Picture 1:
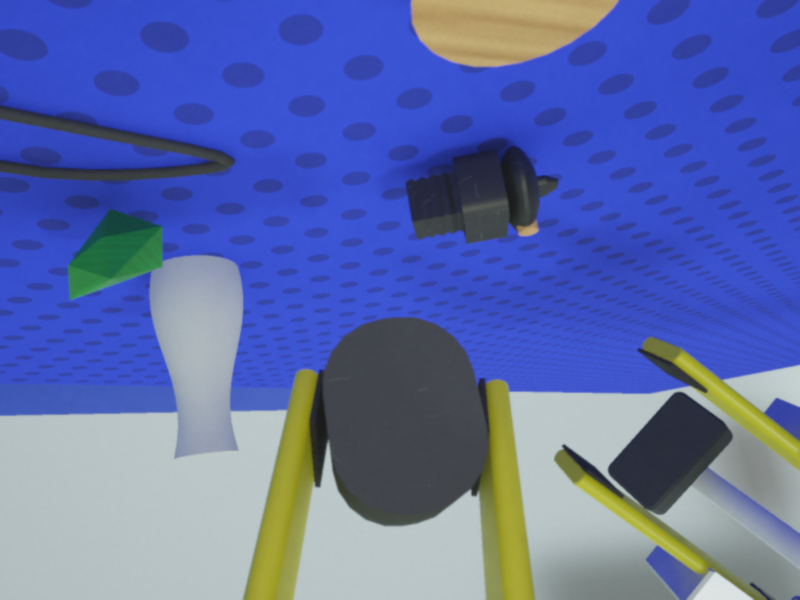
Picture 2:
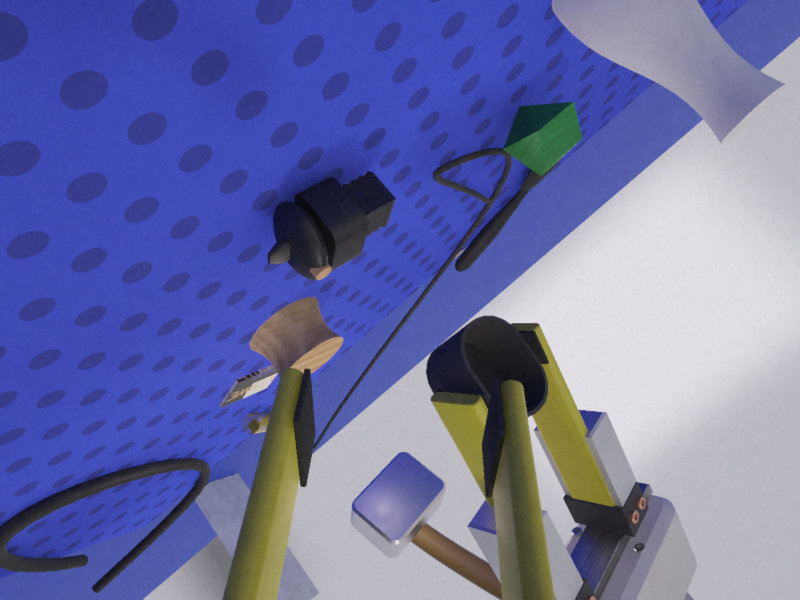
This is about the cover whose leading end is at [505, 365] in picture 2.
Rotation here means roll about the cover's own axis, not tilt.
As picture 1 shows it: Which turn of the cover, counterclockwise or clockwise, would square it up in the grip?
Clockwise
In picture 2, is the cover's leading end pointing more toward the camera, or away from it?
Toward
